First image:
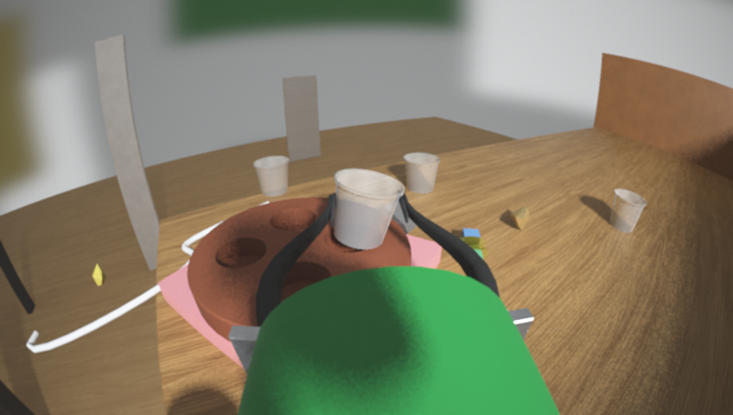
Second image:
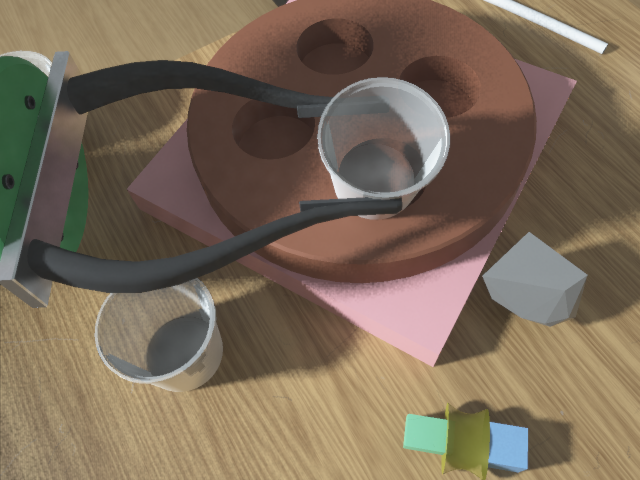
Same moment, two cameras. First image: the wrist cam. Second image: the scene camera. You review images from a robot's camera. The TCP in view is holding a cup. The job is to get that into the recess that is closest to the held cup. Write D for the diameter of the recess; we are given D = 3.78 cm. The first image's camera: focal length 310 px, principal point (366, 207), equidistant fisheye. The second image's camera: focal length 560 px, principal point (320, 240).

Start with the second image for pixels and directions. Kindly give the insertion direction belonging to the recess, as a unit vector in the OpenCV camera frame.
[0.05, 0.46, 0.89]
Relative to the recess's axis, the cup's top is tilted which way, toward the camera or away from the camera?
toward
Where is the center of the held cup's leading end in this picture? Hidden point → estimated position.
(374, 180)
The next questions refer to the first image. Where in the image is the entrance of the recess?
(350, 237)
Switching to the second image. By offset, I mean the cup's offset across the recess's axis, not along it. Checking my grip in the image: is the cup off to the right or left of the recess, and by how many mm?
Left, 3.2 mm
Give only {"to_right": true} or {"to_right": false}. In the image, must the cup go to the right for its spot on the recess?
{"to_right": true}
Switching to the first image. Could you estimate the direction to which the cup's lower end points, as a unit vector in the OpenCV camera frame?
[-0.19, 0.89, 0.41]
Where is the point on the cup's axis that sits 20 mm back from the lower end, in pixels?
(363, 209)
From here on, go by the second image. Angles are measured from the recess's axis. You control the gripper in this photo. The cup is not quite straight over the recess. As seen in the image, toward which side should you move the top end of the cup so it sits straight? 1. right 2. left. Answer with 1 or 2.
2
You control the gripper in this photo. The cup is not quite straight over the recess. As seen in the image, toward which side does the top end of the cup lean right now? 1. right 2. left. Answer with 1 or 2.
1
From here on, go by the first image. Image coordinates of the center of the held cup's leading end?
(358, 235)
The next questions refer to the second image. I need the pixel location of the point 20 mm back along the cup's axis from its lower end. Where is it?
(378, 160)
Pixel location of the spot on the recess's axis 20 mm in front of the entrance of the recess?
(385, 145)
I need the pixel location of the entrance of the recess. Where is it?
(383, 174)
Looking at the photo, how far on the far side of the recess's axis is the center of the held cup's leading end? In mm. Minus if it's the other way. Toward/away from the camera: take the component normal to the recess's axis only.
-6.0
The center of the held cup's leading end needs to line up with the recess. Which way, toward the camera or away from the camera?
away
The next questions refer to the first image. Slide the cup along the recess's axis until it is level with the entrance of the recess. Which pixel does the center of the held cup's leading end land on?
(358, 240)
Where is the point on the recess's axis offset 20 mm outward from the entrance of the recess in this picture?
(349, 212)
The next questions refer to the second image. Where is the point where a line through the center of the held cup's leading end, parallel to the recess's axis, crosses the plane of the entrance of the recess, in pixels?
(374, 185)
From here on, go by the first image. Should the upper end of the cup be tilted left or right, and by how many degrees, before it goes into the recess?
Left, 11 degrees
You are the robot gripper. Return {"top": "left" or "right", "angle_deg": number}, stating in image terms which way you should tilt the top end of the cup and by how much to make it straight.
{"top": "left", "angle_deg": 11}
